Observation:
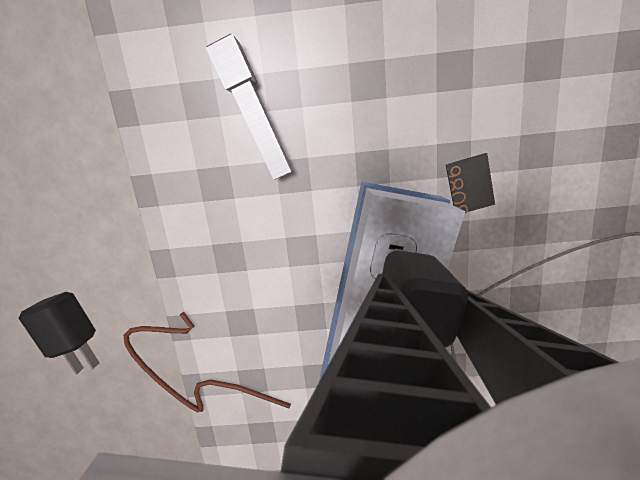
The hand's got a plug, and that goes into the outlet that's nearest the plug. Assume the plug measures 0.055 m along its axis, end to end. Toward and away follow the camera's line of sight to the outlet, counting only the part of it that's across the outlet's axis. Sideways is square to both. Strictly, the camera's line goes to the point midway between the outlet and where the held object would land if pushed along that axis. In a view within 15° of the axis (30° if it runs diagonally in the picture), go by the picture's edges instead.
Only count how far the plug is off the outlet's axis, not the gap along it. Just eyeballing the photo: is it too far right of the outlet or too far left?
It's too far right.
